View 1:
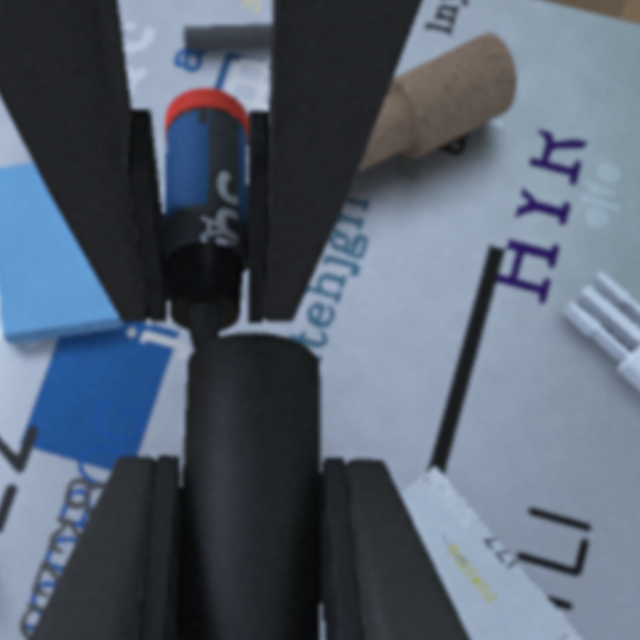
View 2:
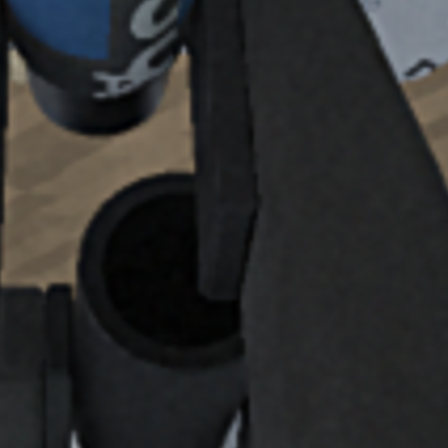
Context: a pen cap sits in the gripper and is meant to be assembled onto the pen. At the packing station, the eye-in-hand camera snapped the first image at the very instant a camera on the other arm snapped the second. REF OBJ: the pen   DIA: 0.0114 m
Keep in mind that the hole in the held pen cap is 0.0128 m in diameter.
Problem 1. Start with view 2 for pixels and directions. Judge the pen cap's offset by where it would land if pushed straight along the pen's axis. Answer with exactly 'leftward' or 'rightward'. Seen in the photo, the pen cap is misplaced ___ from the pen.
rightward
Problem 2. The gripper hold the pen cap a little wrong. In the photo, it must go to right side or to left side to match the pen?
Left side
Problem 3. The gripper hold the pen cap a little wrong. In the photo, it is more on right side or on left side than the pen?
Right side
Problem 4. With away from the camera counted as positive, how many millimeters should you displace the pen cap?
9 mm
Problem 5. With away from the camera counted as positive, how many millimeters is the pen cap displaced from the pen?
-9 mm
